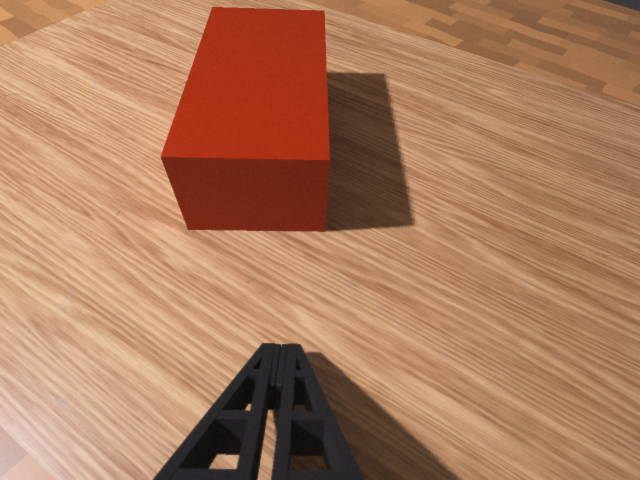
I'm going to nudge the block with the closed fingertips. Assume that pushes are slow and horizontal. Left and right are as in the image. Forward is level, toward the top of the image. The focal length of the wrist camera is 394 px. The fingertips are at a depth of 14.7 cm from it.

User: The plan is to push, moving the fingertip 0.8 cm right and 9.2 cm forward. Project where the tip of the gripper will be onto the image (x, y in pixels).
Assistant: (306, 180)

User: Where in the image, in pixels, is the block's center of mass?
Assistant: (263, 108)

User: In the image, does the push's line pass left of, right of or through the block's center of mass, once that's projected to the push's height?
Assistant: Right of it

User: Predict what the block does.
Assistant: It slides, and turns counterclockwise by about 10° (seen from above).
